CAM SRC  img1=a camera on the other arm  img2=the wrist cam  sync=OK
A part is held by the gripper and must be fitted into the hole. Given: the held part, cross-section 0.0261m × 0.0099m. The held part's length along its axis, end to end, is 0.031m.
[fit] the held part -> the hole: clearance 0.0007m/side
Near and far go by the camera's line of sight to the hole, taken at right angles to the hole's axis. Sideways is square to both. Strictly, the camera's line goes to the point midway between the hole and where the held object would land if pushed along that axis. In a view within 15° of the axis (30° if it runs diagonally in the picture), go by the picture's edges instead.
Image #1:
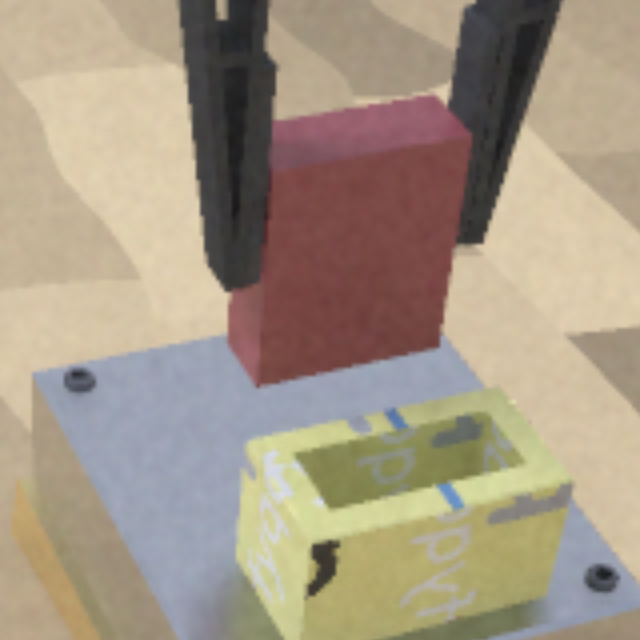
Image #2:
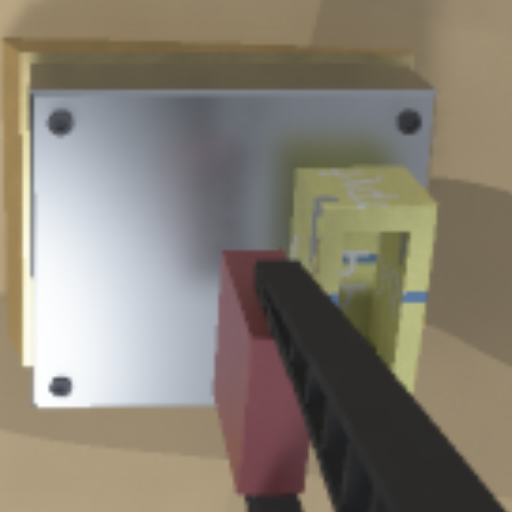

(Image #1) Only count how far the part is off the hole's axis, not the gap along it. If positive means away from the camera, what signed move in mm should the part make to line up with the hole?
-17.9 mm
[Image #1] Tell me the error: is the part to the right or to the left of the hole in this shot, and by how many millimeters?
To the left, 11.8 millimeters
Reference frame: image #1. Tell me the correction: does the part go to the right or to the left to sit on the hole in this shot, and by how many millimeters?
To the right, 11.8 millimeters
